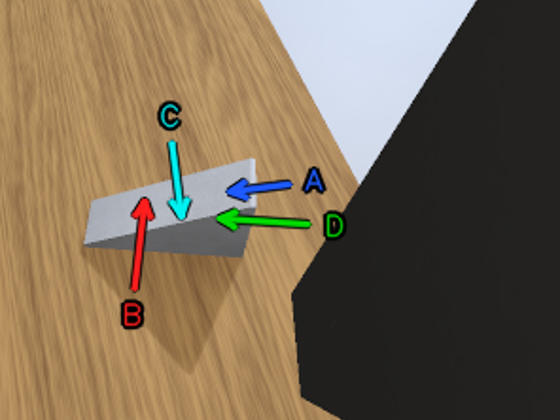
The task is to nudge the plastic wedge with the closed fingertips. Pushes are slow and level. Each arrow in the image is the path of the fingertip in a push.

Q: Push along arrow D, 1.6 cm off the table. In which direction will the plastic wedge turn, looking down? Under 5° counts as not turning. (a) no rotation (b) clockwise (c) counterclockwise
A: a
